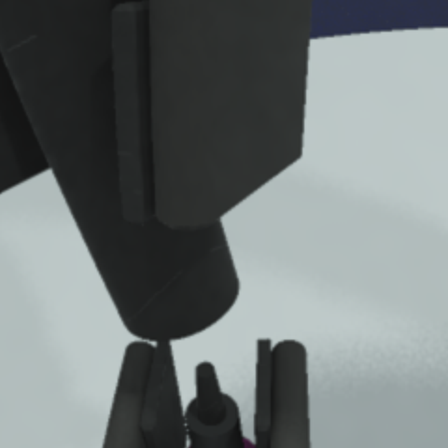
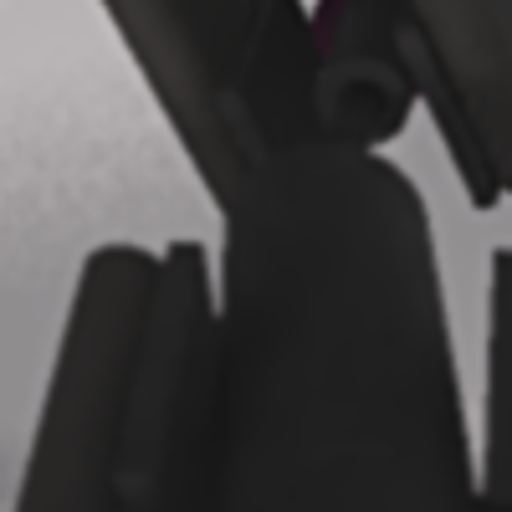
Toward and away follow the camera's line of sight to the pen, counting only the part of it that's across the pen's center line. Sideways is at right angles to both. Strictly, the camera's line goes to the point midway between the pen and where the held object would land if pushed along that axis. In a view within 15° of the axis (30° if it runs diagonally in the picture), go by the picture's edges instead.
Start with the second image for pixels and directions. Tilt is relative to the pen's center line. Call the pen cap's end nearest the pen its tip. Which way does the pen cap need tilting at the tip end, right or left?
Right

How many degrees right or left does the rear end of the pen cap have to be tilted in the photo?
11° left.

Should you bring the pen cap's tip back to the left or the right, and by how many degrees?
The right, 11°

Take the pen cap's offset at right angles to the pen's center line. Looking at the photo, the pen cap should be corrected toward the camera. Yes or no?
No

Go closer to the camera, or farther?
Farther.

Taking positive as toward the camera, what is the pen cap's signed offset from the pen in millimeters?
+1.3 mm

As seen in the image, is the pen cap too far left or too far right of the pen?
Too far right
